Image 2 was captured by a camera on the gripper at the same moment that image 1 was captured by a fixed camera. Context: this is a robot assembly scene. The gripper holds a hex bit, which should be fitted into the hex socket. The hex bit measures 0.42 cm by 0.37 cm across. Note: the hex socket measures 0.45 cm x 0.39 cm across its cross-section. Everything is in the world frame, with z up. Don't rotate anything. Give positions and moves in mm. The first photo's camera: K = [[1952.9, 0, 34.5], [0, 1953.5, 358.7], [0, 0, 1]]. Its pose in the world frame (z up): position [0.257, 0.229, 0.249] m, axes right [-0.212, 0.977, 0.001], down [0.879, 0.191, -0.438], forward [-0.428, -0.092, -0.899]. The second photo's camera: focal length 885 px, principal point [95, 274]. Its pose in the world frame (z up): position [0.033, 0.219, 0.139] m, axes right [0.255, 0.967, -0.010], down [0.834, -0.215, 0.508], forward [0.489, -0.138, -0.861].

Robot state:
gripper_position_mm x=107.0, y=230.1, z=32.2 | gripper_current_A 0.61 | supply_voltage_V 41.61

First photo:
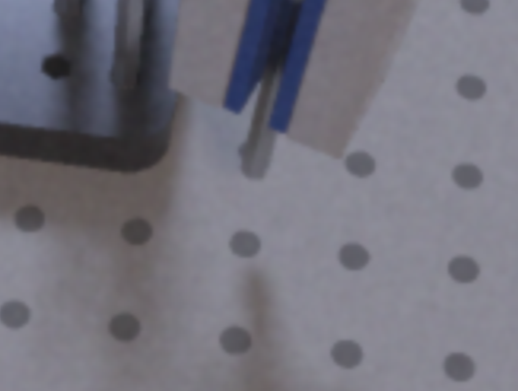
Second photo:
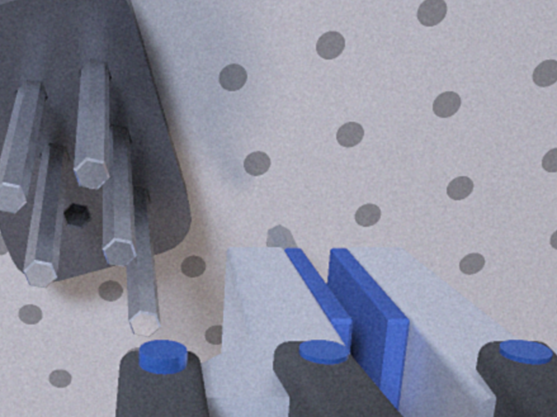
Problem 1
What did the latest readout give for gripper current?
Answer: 0.61 A
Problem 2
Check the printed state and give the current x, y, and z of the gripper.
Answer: x=107.0, y=230.1, z=32.2
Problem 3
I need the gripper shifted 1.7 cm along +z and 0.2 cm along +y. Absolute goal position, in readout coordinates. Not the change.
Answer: x=107.0, y=232.1, z=49.2
